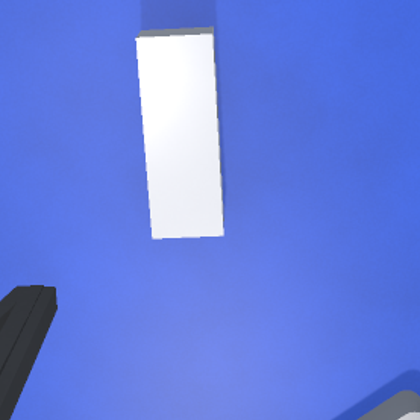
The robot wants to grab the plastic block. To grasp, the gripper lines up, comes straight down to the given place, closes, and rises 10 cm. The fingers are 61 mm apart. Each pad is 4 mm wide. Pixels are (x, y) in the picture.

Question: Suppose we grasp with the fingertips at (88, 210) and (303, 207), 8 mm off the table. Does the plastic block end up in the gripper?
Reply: Yes.
